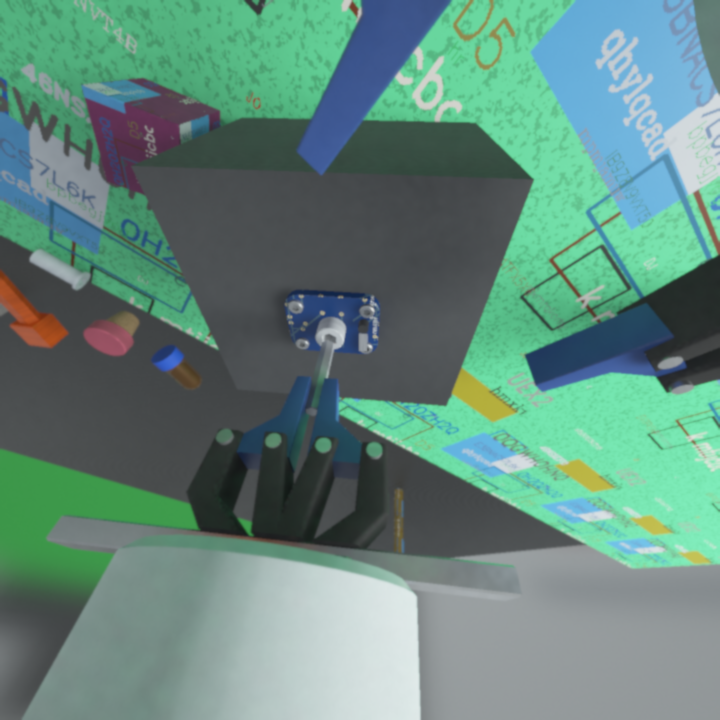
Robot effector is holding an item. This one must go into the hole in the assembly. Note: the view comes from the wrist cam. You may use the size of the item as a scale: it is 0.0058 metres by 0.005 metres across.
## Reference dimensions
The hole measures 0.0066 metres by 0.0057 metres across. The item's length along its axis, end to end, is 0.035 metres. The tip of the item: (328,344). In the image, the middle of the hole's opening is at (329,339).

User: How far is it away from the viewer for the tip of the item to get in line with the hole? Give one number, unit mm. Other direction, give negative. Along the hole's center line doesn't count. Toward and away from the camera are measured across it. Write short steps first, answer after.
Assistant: Tip at (328,344), hole at (329,339)
Gap along the axis ≈ 2.7 mm
Pushed straight in, it lands at (329,340)
Its miss has a component of 0.5 px away from the viewer
Scale that way ≈ 1.64 px/mm
Offset = 0.5 / 1.64 = 0.3 mm
So: -0.3

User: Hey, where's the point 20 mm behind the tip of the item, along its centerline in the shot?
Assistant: (319,380)

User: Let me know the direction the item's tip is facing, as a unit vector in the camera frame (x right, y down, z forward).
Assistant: [0.10, -0.72, 0.69]

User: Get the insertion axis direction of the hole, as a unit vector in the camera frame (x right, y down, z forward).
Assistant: [0.10, -0.72, 0.69]
